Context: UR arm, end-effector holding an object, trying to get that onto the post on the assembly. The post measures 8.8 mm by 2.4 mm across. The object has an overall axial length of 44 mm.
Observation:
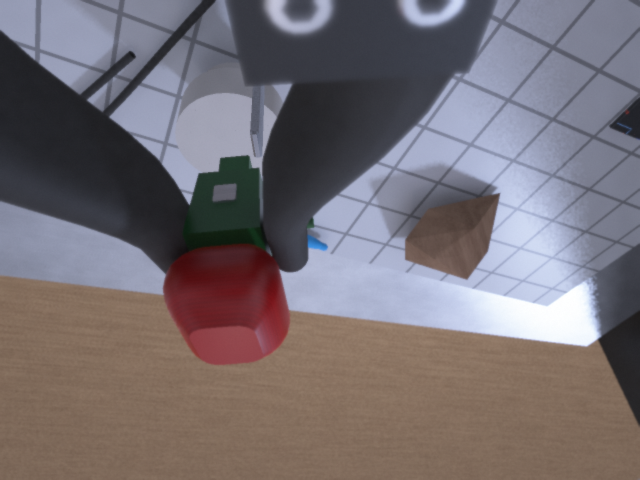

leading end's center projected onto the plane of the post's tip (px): [243, 131]
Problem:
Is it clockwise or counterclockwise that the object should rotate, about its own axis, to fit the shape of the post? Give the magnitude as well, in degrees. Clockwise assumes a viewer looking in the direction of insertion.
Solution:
clockwise, 2°
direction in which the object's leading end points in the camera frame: [-0.06, -0.76, 0.65]
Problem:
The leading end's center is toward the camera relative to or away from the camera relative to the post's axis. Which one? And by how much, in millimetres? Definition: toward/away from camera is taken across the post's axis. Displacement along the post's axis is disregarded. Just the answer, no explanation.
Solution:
toward, 4.4 mm
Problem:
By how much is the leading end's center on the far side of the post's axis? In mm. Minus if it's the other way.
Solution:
-4.4
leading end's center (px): [240, 177]
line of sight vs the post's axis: 39°
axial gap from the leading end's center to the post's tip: 17.6 mm
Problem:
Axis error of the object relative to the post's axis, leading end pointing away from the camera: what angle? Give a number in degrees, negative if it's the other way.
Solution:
0
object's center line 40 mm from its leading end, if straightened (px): [229, 327]
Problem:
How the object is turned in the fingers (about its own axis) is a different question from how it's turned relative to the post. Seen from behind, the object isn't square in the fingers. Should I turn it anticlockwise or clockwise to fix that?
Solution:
clockwise
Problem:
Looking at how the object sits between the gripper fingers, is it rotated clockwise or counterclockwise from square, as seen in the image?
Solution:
Counterclockwise
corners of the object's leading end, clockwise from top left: [219, 156], [249, 154], [259, 196], [231, 198]
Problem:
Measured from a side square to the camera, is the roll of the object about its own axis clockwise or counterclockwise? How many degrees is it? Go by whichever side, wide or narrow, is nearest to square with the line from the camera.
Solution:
counterclockwise, 14°
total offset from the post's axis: 5.6 mm
